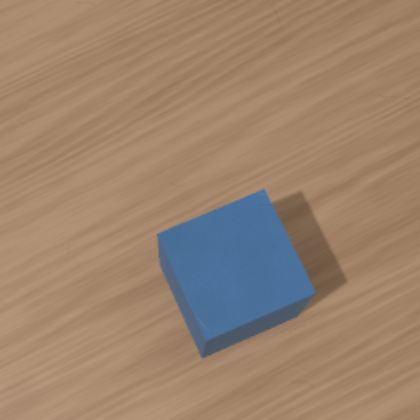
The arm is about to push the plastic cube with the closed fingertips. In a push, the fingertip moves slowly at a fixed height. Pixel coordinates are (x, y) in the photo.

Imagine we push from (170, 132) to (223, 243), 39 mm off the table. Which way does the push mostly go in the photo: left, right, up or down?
down

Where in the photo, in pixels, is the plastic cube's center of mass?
(231, 277)

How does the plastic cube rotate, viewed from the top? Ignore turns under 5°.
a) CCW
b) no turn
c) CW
b
